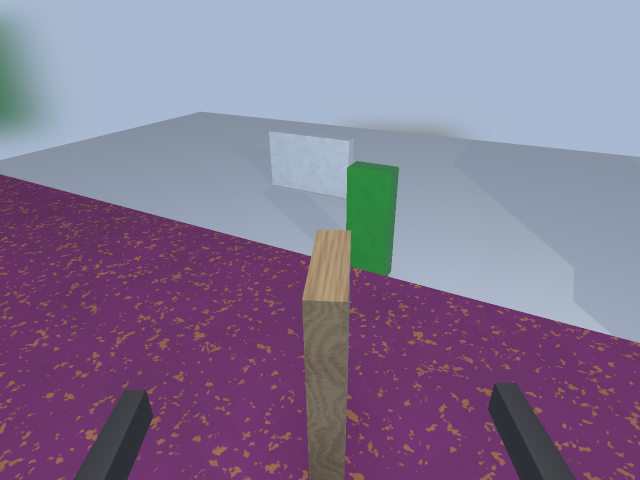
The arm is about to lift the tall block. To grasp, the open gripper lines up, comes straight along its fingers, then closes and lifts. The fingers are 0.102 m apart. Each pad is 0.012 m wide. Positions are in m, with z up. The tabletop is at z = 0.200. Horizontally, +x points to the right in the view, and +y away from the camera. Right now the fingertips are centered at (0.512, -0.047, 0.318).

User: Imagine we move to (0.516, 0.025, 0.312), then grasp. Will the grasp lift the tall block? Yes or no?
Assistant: Yes

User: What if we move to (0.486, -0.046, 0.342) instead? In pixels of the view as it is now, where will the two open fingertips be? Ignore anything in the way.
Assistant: (41, 337) and (412, 330)

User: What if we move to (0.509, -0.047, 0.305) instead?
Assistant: (150, 433) and (475, 426)

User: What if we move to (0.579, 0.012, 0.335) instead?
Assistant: (360, 253) and (611, 248)

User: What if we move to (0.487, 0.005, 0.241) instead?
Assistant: (169, 428) and (374, 424)

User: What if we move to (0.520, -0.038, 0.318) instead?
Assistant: (187, 380) and (508, 374)

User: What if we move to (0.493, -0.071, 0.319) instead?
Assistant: (36, 479) and (449, 470)

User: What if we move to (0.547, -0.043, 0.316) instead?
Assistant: (269, 395) and (596, 388)
